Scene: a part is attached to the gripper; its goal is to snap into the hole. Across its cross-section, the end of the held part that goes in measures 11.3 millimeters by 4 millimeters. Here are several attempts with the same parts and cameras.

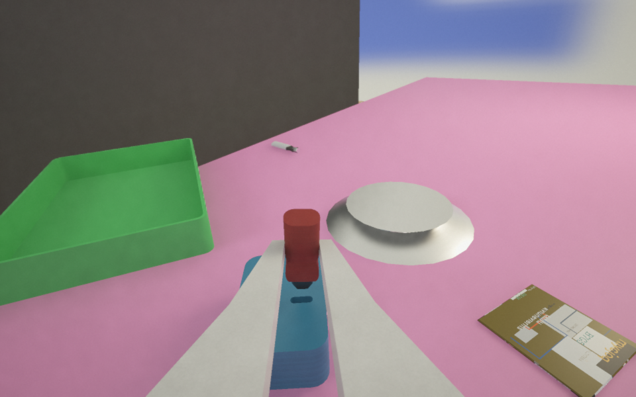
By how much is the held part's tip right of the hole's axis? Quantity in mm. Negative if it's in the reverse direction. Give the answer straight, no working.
1.0

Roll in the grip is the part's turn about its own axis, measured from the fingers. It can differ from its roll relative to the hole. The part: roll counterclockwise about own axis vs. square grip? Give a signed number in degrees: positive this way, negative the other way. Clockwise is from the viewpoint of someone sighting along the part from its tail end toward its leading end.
0.0

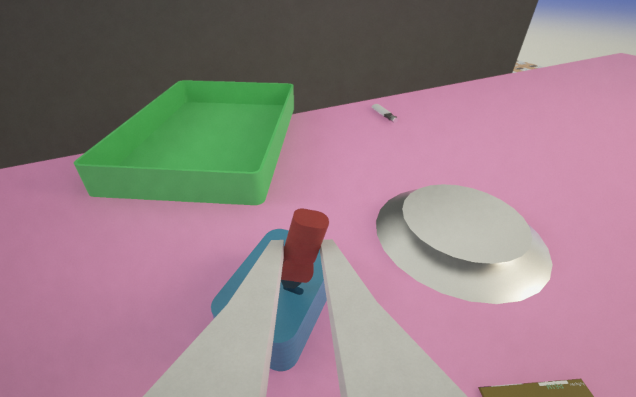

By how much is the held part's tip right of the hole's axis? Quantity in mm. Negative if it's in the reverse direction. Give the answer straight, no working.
-2.0

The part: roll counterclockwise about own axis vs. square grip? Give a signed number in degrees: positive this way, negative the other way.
0.0

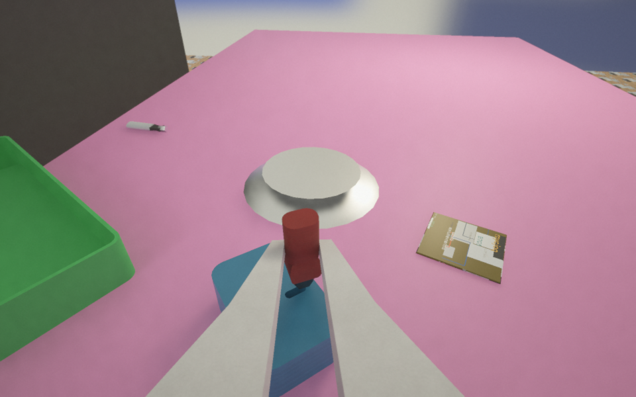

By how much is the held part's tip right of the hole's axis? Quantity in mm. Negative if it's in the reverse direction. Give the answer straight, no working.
4.5

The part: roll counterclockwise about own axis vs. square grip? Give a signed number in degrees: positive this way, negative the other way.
17.5

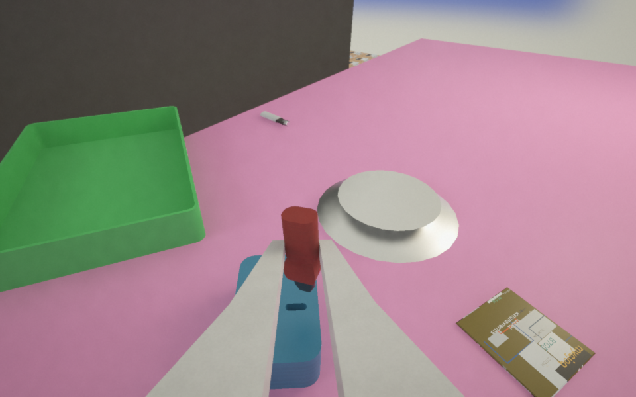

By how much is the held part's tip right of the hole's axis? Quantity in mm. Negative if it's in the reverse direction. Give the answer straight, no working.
5.1

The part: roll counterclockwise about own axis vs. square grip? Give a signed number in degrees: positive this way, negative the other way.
-21.7

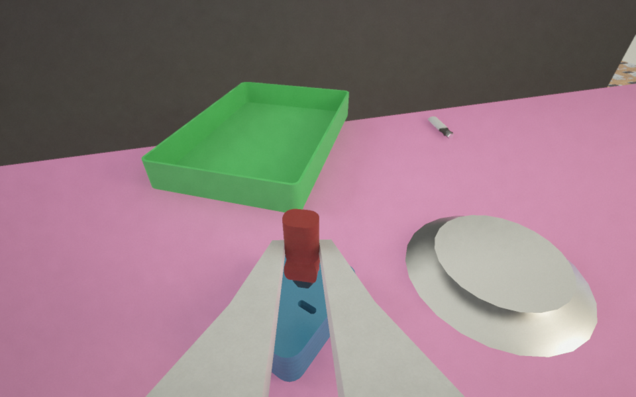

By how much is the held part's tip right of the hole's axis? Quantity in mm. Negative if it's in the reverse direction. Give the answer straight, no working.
-1.5

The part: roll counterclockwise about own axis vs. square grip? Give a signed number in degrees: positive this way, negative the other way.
-11.4

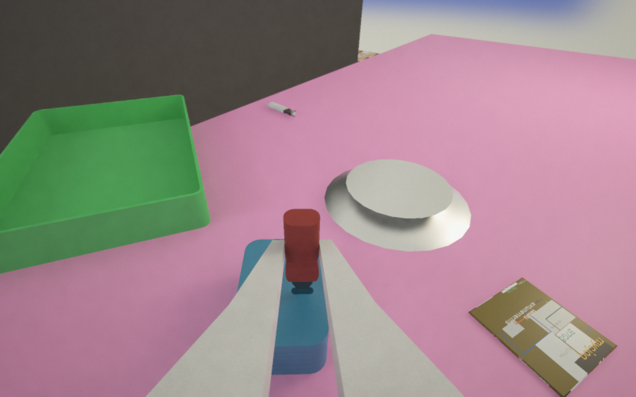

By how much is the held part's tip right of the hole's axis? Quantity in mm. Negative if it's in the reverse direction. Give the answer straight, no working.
0.0

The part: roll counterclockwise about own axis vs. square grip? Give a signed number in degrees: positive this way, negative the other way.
0.0

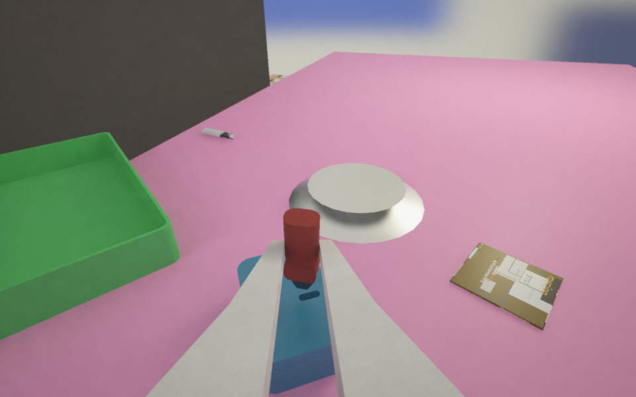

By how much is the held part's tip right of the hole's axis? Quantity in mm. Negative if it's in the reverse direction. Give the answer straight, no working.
-3.6

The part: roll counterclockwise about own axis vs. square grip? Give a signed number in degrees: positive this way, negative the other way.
-12.8

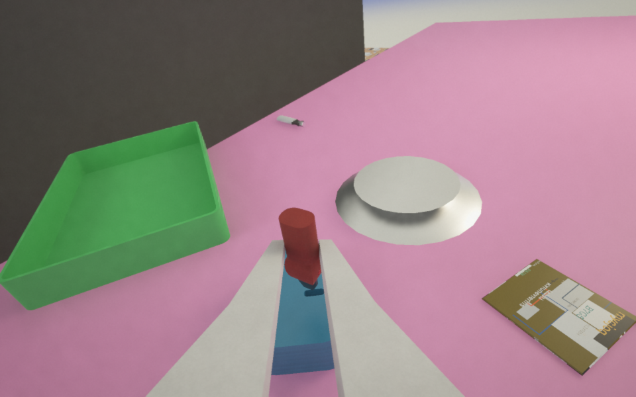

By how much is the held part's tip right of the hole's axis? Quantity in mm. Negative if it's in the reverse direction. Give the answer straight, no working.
-2.1

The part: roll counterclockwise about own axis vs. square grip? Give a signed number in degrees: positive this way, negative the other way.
-31.9
